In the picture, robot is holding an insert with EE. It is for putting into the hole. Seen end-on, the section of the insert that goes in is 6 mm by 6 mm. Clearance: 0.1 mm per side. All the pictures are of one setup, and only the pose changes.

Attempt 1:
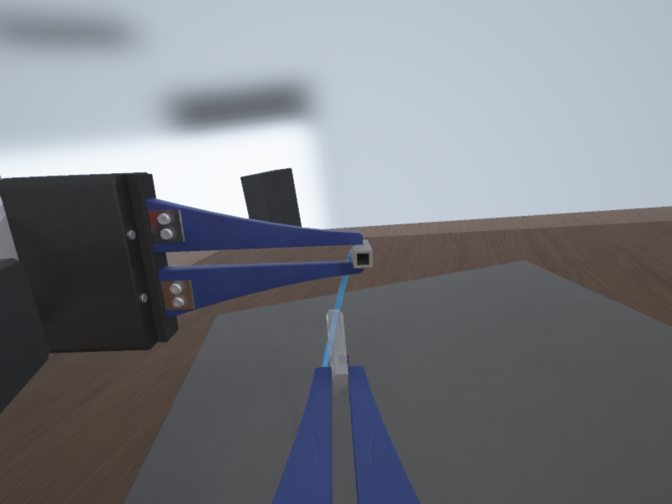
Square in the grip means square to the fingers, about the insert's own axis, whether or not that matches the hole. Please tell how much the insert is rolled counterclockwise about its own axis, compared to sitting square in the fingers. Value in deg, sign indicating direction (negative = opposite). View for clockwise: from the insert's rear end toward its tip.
0
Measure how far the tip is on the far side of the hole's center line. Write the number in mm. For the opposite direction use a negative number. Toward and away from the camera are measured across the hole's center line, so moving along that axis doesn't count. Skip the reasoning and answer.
26.0
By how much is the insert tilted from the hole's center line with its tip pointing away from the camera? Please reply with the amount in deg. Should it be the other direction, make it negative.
-1

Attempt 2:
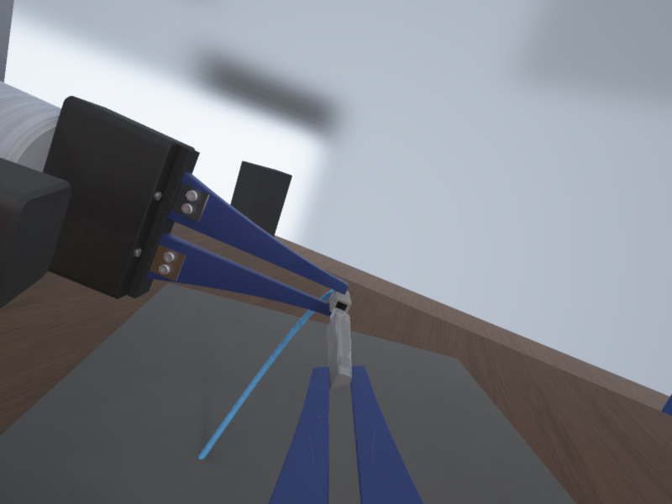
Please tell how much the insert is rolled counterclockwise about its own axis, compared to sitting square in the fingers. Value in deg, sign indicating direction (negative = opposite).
-27
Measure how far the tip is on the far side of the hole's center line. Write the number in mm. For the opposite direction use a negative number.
-4.0
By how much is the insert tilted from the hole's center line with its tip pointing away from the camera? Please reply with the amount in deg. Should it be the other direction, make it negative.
-5
